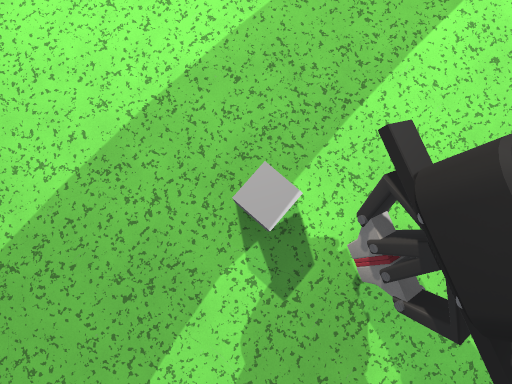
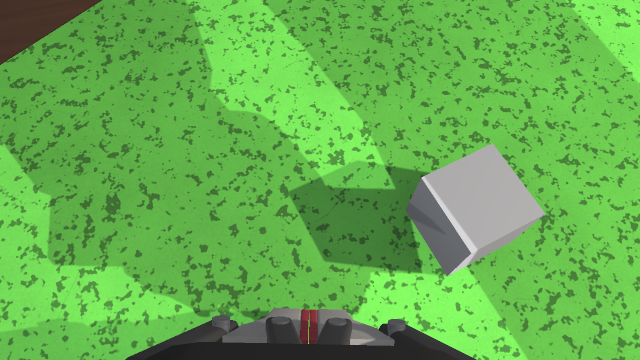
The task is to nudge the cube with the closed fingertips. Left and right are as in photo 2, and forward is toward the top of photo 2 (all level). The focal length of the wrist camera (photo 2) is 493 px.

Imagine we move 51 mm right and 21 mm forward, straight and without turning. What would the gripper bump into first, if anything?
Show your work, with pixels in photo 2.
Path of the gripper's tip: [308, 332] to [472, 264]
Height above the table: 12 mm to 12 mm
After 39 mm, a finger hits the cube at [460, 263].
Answer: The cube

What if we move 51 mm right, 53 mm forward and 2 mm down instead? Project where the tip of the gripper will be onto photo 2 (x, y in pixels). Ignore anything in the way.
[457, 173]

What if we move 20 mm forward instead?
[309, 264]
